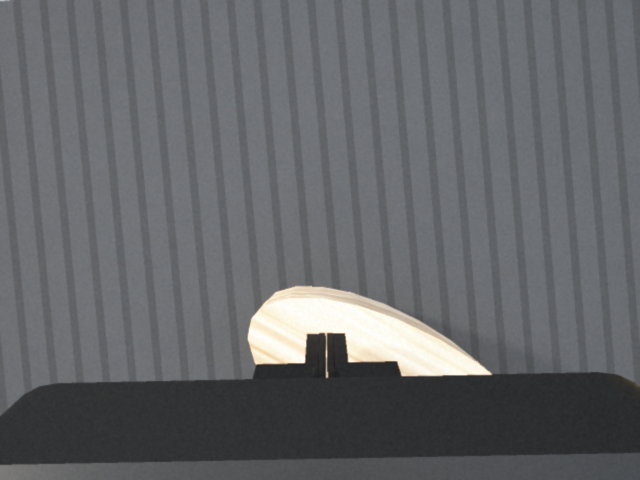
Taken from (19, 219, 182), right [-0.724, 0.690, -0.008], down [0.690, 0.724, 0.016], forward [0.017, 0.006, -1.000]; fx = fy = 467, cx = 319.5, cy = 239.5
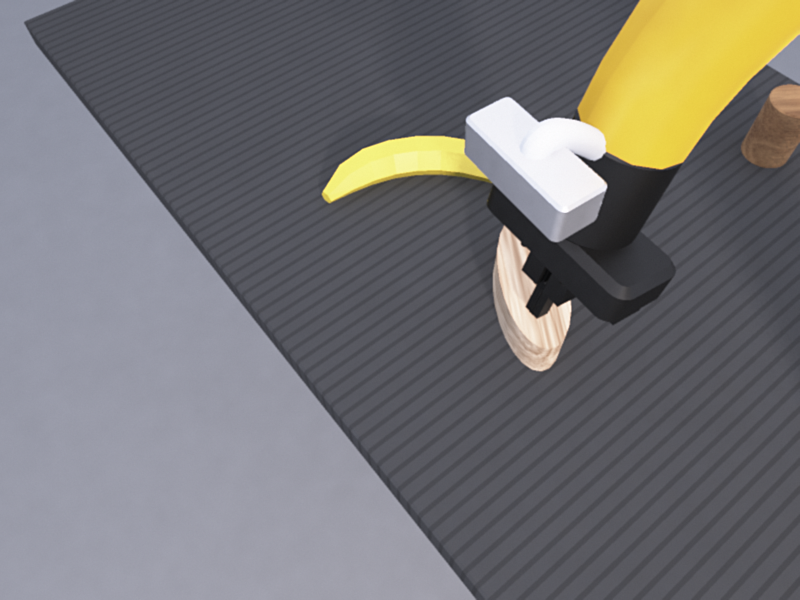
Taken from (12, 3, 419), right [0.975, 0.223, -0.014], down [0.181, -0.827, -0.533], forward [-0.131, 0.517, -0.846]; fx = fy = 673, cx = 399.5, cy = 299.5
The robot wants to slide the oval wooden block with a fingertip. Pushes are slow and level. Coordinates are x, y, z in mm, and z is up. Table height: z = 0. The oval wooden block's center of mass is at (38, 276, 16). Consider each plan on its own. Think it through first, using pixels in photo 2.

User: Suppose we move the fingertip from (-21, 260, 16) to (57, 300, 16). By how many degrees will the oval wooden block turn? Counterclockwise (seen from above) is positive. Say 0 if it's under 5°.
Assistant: Center of mass: (529, 290)
Path: (442, 294) to (558, 267)
Looking along the push, its line passes 13 mm left of the center of mass.
Pushing on the left turns it clockwise.
Answer: -51

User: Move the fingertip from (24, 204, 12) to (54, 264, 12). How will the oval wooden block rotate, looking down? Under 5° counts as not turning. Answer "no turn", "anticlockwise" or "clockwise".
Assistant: Center of mass: (529, 290)
Path: (492, 379) to (549, 312)
Looking along the push, its line passes 20 mm right of the center of mass.
Pushing on the right turns it counterclockwise.
Answer: anticlockwise

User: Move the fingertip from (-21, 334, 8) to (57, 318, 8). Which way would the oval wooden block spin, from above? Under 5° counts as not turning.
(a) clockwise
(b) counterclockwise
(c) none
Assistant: Center of mass: (529, 290)
Path: (461, 221) to (559, 254)
Looking along the push, its line passes 45 mm left of the center of mass.
Pushing on the left turns it clockwise.
Answer: a

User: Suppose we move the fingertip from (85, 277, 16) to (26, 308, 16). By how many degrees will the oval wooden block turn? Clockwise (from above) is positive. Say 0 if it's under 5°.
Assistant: Center of mass: (529, 290)
Path: (596, 301) to (518, 252)
Looking along the push, its line passes 22 mm right of the center of mass.
Pushing on the right turns it counterclockwise.
Answer: -25
